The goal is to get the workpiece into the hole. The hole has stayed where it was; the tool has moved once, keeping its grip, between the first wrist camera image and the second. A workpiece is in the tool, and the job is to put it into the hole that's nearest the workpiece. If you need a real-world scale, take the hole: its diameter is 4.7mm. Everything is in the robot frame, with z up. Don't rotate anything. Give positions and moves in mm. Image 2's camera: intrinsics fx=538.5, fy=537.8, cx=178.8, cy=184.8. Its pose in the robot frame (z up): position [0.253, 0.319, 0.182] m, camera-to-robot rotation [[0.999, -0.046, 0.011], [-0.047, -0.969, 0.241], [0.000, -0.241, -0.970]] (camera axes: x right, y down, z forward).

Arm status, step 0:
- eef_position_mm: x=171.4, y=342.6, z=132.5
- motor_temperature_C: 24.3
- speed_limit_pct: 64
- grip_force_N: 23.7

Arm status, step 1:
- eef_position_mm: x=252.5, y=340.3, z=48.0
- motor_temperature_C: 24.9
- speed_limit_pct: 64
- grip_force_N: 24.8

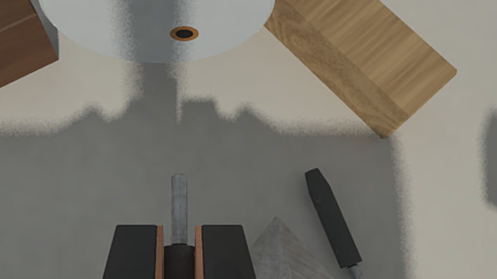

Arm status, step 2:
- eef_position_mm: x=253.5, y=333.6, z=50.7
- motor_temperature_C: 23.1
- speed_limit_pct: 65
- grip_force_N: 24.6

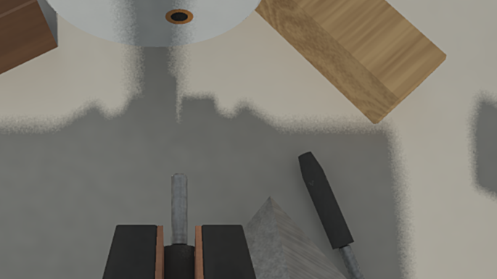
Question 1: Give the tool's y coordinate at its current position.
333.6
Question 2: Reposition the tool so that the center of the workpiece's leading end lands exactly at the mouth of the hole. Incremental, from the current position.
x=2.1, y=44.1, z=-0.3
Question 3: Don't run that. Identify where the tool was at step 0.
x=171.4, y=342.6, z=132.5
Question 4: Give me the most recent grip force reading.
24.6 N
